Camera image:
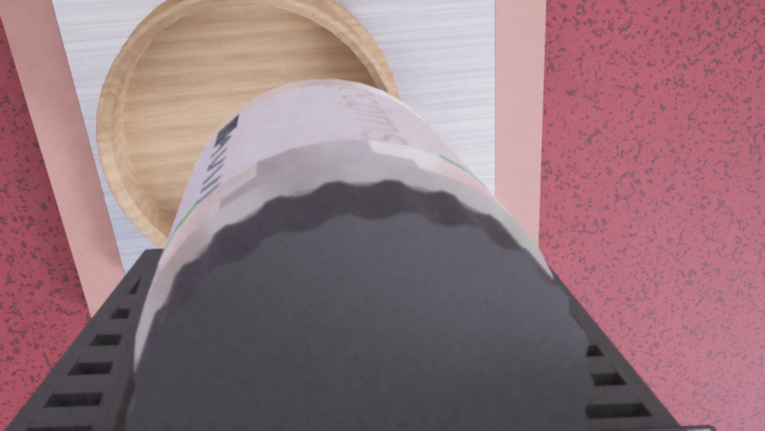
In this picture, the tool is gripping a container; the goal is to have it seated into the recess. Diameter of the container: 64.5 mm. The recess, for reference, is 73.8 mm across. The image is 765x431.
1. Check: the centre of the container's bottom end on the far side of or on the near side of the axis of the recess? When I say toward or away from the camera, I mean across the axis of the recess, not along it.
far side

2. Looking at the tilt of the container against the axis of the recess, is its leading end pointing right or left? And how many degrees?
3° left

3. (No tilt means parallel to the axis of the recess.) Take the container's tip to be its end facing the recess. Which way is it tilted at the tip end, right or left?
left

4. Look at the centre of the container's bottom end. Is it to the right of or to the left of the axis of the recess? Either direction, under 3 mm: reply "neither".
right

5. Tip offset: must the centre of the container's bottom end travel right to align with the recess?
no

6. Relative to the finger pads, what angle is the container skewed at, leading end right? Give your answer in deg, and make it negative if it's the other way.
-5
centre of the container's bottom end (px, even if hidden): (325, 210)
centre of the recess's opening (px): (253, 149)
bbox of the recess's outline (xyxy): [109, 4, 390, 271]
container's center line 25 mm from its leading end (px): (334, 254)
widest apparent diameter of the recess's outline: 284 px
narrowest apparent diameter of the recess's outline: 263 px
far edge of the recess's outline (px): (242, 270)
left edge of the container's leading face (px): (197, 199)
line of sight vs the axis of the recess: 19°
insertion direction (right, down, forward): [-0.09, -0.40, 0.91]
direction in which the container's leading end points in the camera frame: [-0.16, -0.37, 0.92]
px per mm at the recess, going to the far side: 3.6
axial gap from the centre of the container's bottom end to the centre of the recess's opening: 22.2 mm
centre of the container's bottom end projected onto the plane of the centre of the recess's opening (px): (324, 178)
